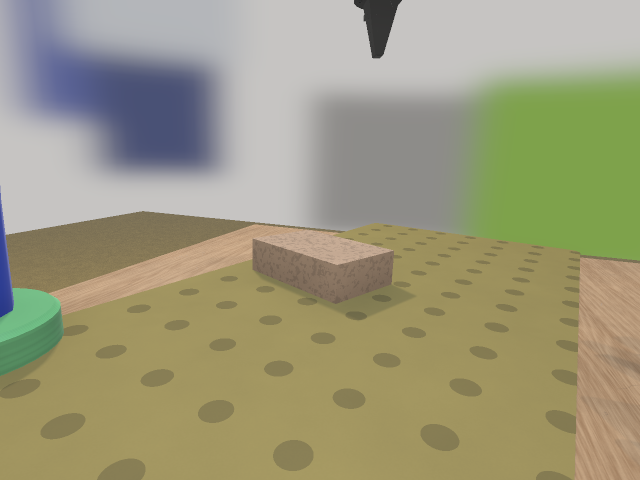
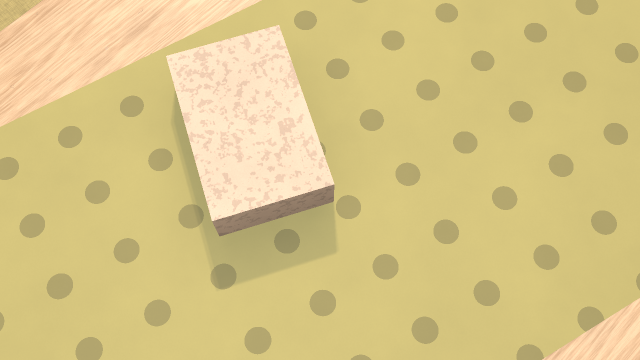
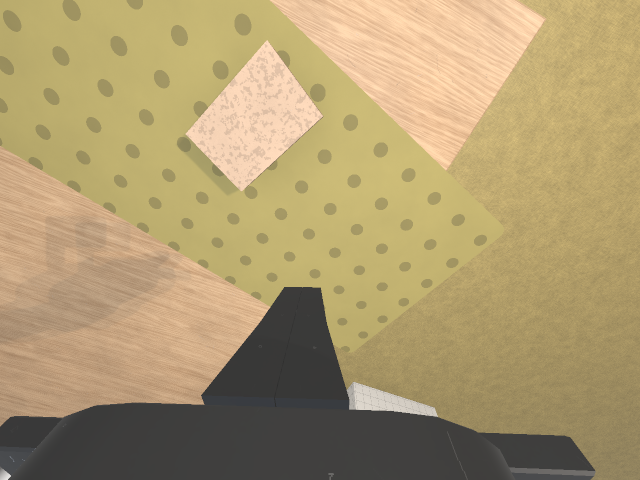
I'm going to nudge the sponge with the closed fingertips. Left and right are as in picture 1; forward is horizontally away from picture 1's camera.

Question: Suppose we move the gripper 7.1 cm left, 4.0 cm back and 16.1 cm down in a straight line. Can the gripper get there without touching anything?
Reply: Yes.
